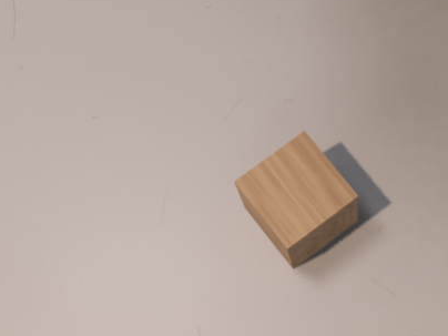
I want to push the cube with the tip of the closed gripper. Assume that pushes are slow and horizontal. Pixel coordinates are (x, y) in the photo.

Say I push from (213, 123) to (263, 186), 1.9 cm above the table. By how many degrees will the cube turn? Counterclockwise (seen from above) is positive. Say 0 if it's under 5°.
10
